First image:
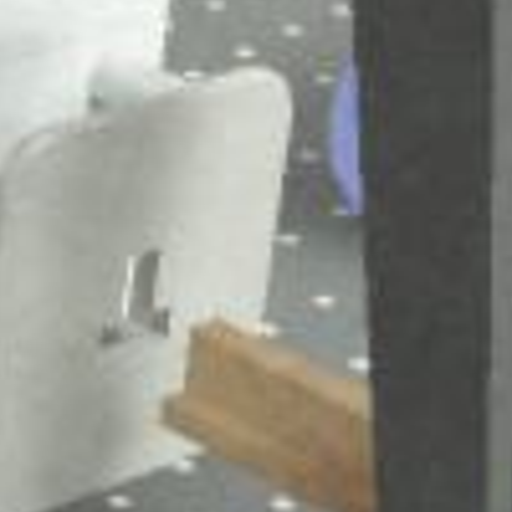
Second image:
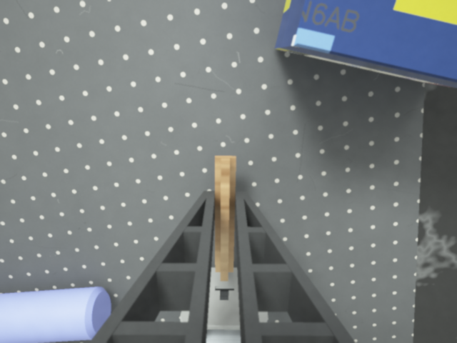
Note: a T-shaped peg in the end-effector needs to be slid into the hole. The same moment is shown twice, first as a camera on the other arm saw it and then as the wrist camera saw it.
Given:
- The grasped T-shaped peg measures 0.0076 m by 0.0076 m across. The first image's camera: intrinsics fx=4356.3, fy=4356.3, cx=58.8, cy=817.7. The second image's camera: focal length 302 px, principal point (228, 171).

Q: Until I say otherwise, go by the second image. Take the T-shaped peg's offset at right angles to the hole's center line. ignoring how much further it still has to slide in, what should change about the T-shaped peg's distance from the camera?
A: make it closer

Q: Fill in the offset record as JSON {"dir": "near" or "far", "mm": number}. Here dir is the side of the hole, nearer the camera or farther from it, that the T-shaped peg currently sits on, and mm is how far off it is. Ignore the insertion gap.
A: {"dir": "far", "mm": 2.8}

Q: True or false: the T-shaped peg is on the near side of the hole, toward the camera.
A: False

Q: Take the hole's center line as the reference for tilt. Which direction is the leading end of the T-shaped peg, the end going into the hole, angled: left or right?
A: left

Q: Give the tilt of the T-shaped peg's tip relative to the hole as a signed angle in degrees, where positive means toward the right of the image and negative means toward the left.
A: -2.5°

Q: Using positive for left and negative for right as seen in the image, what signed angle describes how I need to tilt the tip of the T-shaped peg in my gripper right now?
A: -2.5°
